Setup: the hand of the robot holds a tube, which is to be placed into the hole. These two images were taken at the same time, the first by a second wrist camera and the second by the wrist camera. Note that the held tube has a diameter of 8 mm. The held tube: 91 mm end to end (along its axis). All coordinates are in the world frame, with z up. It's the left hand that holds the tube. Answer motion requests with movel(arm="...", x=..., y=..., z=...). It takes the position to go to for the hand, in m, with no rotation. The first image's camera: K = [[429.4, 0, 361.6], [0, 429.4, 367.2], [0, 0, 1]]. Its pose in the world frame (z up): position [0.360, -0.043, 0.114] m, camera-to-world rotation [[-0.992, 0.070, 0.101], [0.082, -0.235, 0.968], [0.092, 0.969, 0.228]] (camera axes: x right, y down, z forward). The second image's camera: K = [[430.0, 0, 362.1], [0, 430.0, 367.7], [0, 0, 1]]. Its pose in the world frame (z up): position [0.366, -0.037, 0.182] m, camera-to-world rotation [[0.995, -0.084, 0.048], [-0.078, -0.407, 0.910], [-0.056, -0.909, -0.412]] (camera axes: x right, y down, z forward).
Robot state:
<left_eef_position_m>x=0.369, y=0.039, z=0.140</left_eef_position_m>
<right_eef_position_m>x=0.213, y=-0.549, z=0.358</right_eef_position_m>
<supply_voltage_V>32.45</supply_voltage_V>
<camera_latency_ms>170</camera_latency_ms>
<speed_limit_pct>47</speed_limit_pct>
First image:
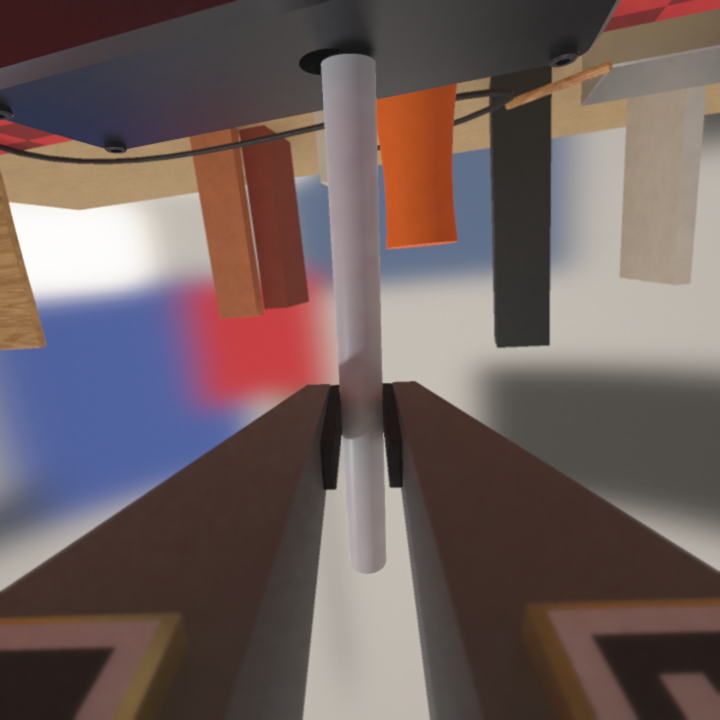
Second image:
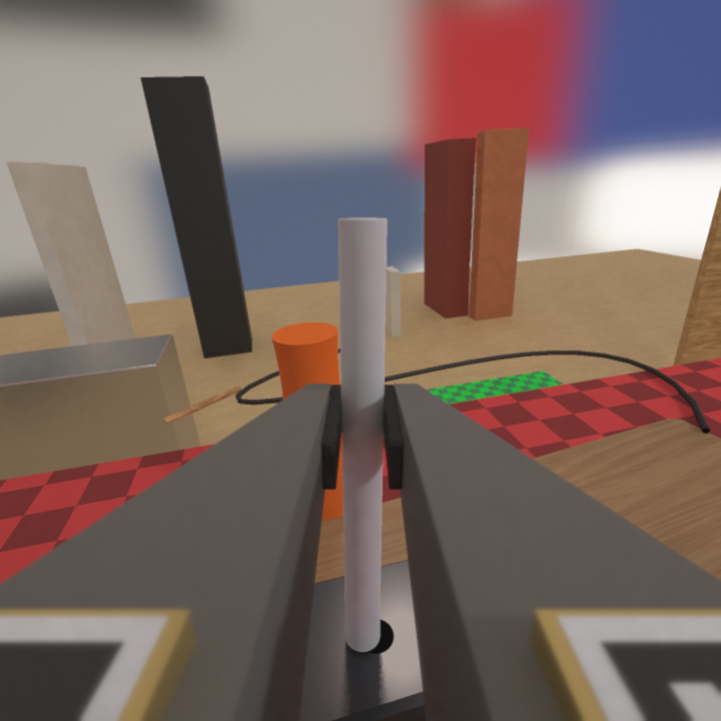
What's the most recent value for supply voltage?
32.45 V
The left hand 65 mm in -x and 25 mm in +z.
movel(arm="left", x=0.304, y=0.039, z=0.165)
